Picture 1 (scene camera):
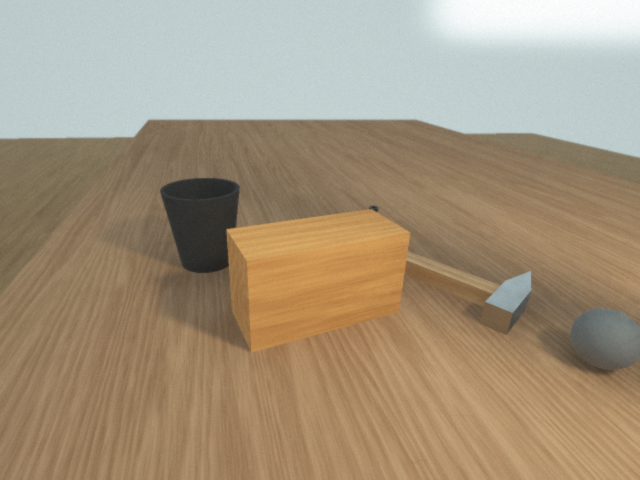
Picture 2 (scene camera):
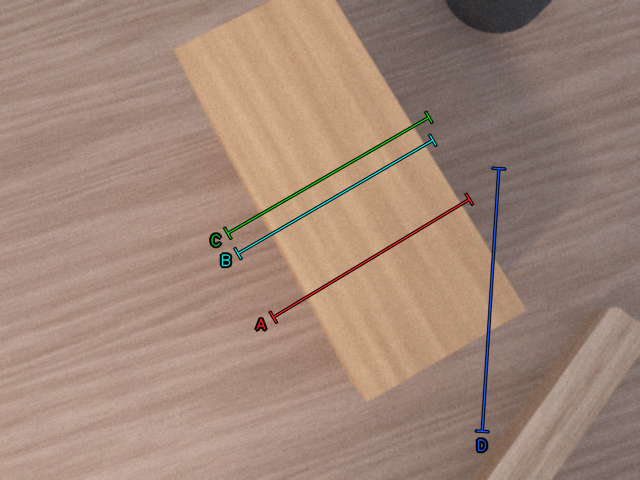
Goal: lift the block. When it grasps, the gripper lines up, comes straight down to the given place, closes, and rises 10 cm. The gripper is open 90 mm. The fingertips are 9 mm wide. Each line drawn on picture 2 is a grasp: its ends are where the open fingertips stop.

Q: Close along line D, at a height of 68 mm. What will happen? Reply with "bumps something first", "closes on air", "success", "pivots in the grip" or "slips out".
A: slips out

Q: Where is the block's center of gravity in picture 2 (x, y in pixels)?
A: (338, 202)
